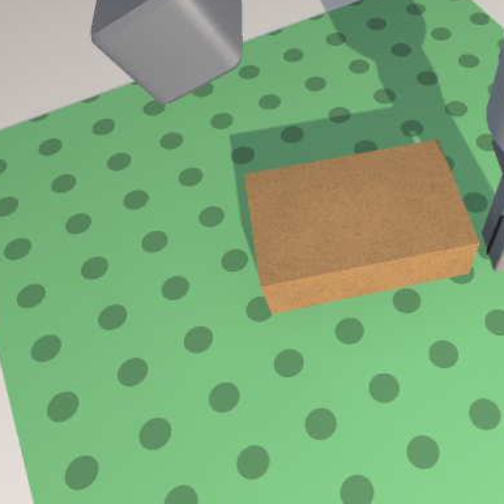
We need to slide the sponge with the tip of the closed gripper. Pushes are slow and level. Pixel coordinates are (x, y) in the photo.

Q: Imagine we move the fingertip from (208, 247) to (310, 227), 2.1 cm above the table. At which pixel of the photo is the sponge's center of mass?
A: (357, 224)

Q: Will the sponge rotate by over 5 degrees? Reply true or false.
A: false
